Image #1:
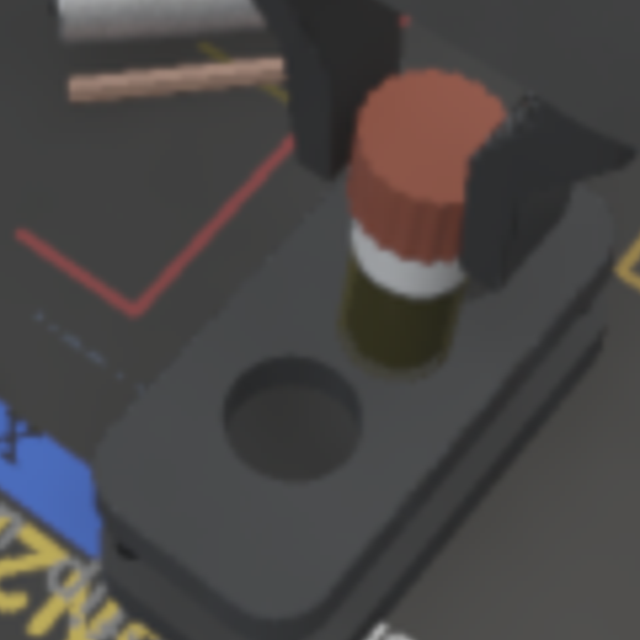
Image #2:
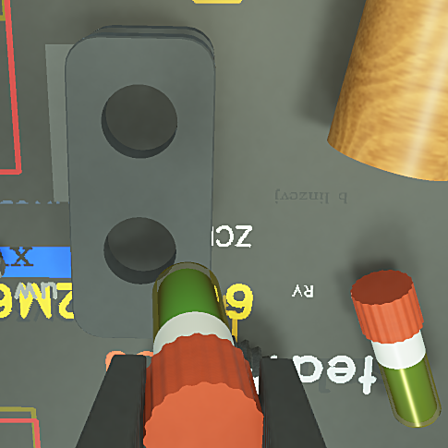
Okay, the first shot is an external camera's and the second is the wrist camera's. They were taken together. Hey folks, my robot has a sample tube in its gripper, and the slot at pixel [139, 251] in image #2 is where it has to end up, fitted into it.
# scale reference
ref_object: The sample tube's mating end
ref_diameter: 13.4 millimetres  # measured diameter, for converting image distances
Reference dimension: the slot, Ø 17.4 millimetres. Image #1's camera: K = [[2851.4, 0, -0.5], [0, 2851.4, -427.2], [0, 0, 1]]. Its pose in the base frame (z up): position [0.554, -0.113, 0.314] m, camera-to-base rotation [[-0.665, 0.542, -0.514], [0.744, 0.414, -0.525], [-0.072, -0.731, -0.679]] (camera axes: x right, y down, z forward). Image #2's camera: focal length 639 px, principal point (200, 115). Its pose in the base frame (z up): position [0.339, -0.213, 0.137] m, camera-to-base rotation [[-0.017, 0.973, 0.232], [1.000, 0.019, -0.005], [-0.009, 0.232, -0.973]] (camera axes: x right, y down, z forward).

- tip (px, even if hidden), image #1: (394, 333)
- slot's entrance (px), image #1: (292, 417)
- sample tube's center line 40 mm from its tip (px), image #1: (435, 141)
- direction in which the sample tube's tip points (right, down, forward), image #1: [-0.01, 0.70, 0.71]
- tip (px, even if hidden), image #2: (186, 291)
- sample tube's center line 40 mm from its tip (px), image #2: (204, 431)
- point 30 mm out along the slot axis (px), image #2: (124, 319)
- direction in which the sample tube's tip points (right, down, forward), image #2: [-0.09, -0.21, 0.97]
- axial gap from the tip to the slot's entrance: 26 mm
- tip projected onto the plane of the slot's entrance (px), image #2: (189, 236)
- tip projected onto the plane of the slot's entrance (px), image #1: (389, 450)
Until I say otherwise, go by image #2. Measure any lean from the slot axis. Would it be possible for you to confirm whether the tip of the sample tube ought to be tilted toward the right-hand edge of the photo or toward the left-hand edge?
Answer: It ought to be tilted toward the right-hand edge.
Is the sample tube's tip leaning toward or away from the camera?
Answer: It's leaning away from the camera.
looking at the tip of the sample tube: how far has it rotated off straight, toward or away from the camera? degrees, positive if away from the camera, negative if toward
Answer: +1.8°
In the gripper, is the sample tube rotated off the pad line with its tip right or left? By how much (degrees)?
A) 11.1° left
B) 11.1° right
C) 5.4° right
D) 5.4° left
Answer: D
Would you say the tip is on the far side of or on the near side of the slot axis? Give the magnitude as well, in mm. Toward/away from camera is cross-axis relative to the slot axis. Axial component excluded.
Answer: near side, 6 mm
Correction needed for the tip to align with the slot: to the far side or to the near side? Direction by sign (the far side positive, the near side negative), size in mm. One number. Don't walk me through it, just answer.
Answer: 6
